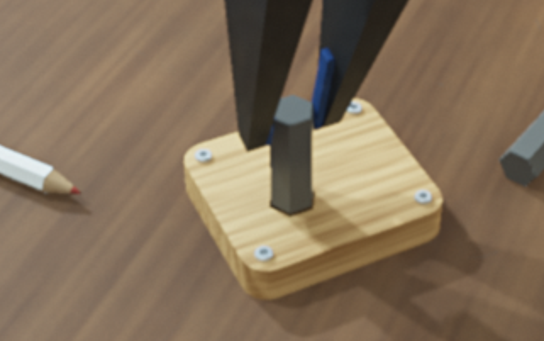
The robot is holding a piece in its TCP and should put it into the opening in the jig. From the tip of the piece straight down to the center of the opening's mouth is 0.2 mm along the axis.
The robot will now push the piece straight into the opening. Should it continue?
Yes. It's lined up and straight, so guide it straight in.

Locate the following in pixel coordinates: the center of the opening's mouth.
x=292, y=199

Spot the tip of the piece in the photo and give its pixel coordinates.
x=292, y=197

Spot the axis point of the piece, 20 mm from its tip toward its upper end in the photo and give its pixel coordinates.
x=291, y=140

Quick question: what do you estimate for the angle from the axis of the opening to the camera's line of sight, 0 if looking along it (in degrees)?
46

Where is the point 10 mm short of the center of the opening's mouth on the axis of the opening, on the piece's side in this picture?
x=292, y=170

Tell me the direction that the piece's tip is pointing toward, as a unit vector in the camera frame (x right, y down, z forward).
[-0.05, 0.79, 0.61]

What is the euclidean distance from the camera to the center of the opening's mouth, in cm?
33.9 cm

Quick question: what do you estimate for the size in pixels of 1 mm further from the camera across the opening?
2.7

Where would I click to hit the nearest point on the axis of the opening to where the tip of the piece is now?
x=292, y=198

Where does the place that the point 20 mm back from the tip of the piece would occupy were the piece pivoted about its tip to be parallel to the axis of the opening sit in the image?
x=291, y=140

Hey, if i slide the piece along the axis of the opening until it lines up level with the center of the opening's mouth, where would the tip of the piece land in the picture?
x=292, y=198
